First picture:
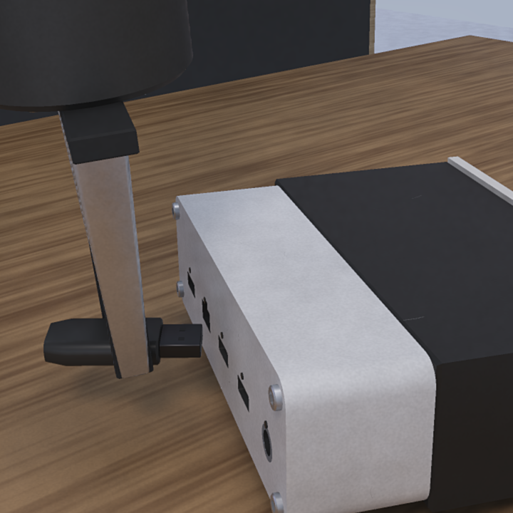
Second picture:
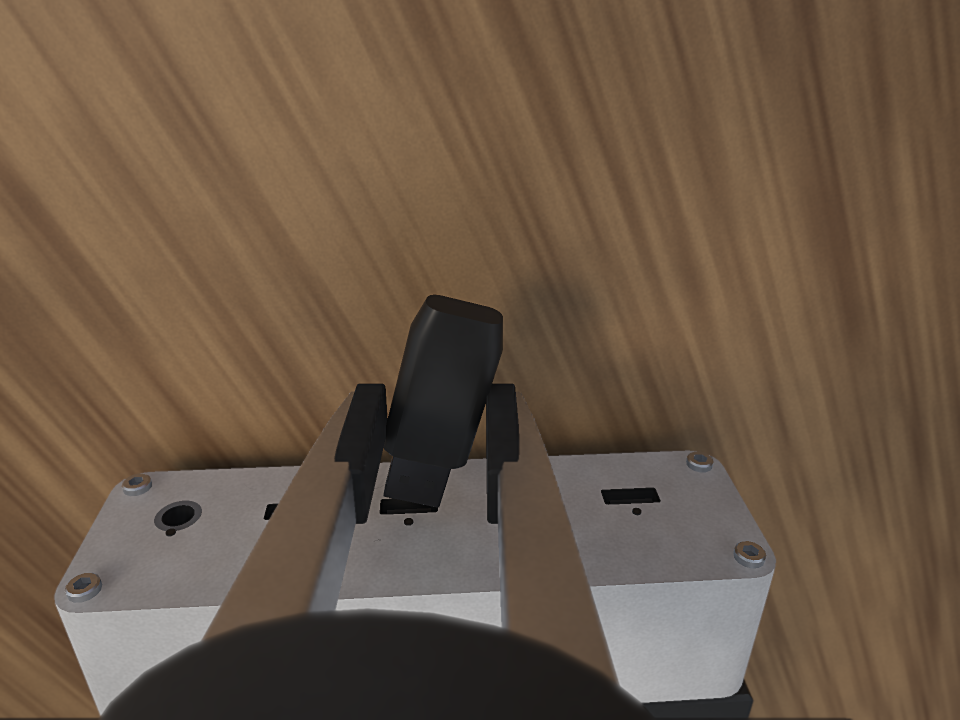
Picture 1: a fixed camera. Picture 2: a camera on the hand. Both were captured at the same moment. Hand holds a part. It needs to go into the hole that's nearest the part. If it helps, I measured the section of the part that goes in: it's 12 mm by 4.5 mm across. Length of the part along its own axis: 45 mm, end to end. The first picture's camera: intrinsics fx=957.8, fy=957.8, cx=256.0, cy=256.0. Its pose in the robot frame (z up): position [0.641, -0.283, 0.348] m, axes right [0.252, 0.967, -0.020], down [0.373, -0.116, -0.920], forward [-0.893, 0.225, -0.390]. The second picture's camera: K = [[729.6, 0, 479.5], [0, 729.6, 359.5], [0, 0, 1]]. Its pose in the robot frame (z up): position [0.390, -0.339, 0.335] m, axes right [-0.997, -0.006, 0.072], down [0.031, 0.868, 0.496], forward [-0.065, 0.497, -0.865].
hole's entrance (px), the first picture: (223, 351)

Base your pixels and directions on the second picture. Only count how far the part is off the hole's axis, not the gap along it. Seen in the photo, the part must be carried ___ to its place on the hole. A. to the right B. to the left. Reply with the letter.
B
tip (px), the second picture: (411, 496)
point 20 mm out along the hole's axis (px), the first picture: (156, 360)
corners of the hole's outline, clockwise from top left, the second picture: (380, 499), (437, 496), (438, 512), (379, 514)
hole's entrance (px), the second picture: (408, 505)

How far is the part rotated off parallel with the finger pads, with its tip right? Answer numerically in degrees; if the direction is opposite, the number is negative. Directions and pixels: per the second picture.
-15

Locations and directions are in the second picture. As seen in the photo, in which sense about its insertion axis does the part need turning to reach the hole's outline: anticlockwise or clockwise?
anticlockwise
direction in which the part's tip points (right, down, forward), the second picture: [-0.26, 0.84, 0.47]
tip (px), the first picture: (201, 340)
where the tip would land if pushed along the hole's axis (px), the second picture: (413, 518)
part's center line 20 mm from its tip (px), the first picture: (133, 341)
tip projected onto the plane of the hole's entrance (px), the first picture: (222, 337)
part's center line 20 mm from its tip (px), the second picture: (433, 419)

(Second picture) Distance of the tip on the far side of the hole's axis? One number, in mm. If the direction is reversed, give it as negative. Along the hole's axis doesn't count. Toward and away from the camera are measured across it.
-4

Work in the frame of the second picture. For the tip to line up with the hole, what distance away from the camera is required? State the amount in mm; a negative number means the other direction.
4

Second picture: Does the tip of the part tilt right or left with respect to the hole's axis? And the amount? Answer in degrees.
15° left
